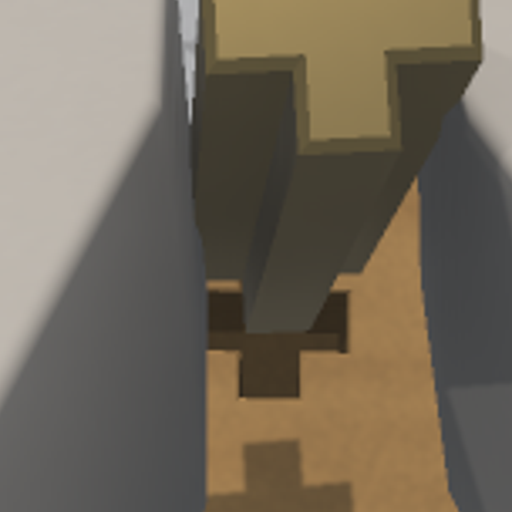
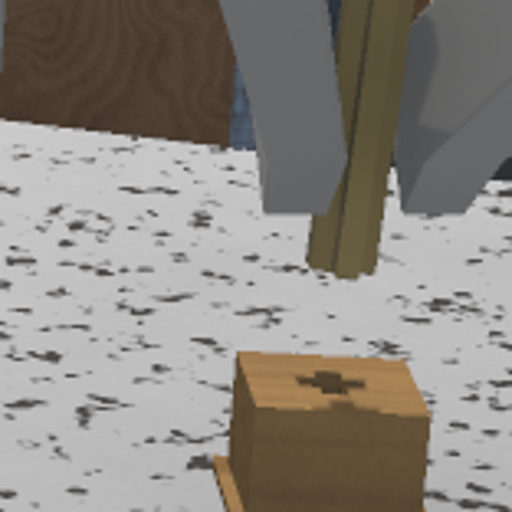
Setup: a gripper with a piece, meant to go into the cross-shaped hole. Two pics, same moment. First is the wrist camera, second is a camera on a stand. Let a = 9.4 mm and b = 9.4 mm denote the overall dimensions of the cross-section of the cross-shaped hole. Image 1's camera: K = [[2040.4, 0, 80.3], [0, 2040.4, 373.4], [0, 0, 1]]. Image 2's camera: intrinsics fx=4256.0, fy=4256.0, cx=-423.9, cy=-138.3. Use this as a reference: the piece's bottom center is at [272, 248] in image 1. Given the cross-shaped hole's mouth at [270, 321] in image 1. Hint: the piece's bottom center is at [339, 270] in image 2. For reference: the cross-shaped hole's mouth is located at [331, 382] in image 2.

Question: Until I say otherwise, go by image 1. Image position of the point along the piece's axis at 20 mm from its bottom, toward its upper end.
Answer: [297, 164]
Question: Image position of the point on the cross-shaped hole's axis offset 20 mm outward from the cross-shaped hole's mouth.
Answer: [272, 258]
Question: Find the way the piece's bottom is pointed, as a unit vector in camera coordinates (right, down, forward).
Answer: [0.04, 0.12, 0.99]
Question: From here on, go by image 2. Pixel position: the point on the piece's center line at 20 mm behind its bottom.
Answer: [359, 131]
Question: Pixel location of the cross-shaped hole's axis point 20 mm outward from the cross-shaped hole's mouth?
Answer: [343, 244]
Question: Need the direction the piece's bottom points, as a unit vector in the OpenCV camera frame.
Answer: [-0.09, 0.97, 0.22]
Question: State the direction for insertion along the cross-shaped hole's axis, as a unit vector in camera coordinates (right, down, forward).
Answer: [-0.04, 0.98, 0.21]
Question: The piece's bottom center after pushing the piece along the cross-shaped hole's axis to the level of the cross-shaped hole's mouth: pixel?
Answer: [330, 379]
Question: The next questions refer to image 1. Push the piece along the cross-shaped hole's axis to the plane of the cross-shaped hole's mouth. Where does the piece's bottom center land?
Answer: [270, 300]
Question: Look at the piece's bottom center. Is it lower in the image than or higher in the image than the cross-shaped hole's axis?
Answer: higher
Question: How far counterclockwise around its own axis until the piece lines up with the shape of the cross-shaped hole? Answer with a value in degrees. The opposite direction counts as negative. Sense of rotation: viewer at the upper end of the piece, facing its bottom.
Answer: -4
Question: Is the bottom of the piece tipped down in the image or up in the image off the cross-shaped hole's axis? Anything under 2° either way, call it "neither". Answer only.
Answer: neither
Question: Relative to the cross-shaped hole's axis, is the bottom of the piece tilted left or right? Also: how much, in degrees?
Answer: 3° left
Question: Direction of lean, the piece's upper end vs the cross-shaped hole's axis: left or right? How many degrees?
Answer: 3° right
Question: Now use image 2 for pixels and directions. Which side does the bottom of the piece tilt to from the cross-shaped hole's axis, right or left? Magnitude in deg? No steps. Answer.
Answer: 3° left
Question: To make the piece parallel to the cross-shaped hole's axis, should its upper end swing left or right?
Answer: left
